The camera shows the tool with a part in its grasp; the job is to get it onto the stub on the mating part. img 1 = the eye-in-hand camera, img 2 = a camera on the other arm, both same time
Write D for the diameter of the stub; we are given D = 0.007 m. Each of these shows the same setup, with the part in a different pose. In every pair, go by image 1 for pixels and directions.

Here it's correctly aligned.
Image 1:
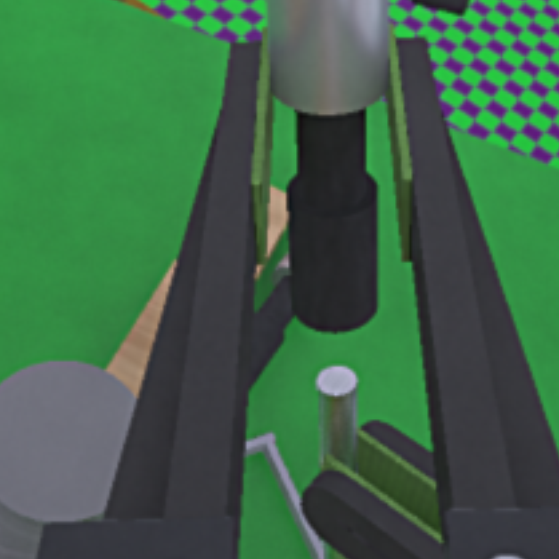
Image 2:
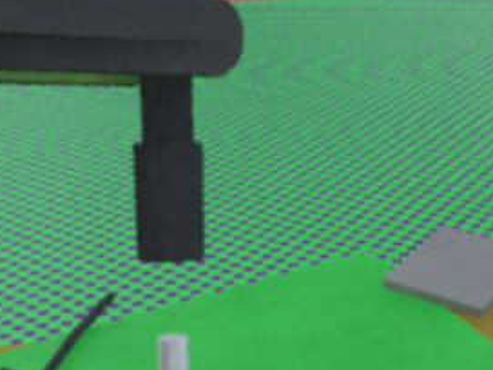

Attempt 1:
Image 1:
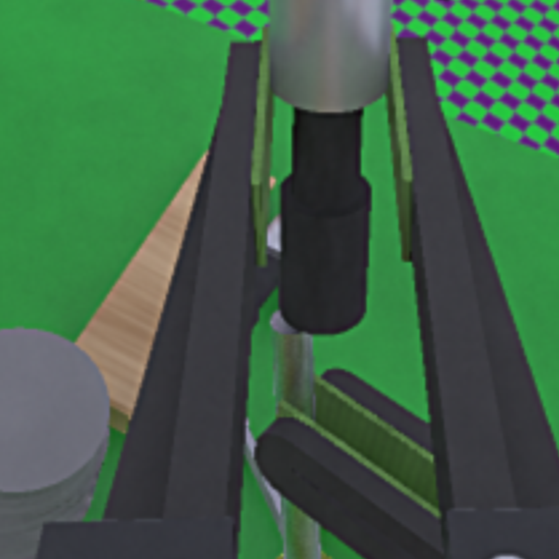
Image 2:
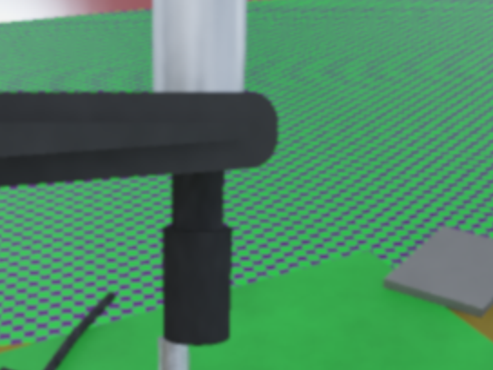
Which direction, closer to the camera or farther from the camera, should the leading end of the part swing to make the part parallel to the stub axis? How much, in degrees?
0°

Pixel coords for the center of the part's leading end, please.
(322, 307)

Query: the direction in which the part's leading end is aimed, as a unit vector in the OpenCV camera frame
[-0.03, 0.89, 0.46]

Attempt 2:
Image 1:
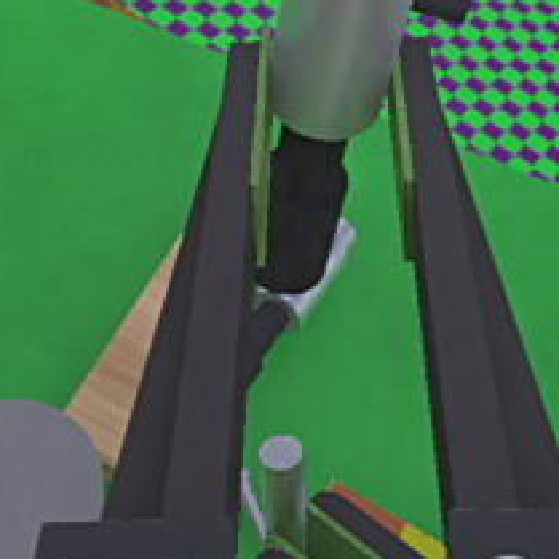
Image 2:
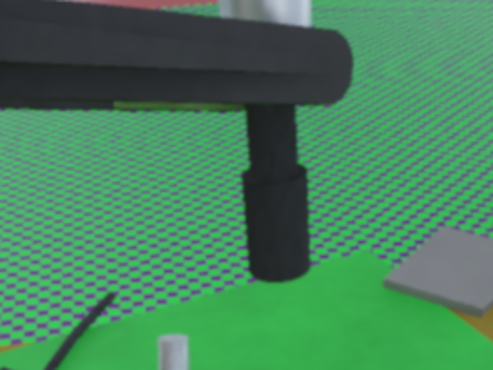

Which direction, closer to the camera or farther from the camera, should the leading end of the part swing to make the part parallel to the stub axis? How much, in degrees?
16° closer

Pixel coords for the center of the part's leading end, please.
(285, 260)

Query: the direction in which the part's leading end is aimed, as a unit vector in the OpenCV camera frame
[-0.17, 0.71, 0.68]
